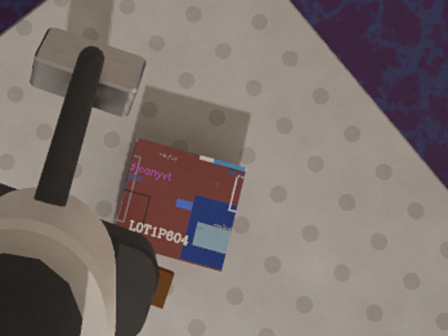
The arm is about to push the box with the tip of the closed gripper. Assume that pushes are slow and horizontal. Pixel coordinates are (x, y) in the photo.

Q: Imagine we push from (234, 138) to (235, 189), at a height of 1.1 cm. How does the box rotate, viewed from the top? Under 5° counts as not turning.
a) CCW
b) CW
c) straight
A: b
